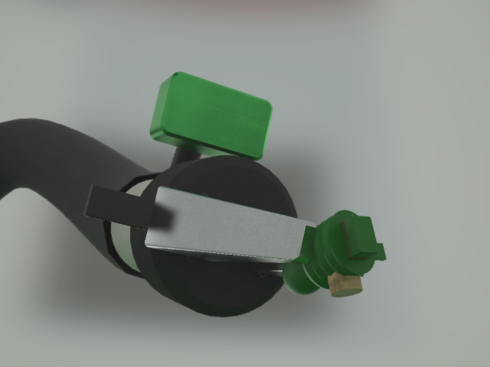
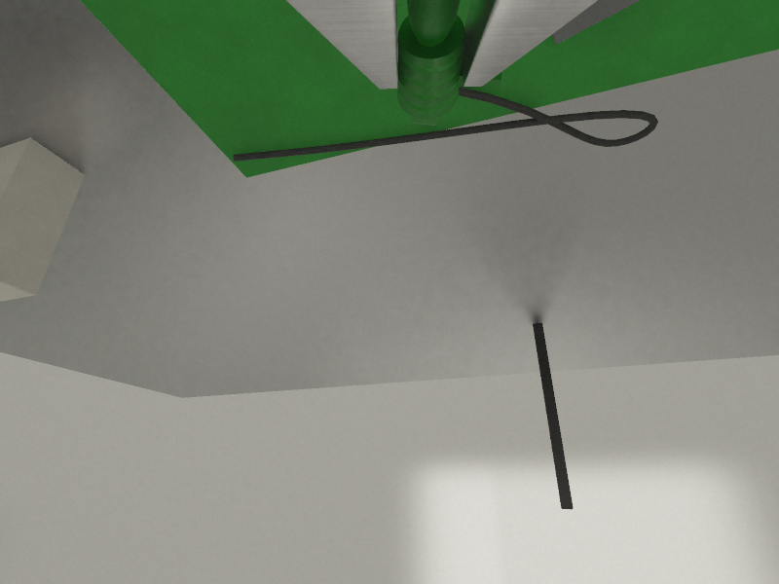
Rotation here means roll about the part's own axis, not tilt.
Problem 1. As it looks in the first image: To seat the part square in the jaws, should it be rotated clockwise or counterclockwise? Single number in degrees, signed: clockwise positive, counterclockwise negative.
+11
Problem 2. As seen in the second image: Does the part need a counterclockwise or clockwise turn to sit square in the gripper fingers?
counterclockwise
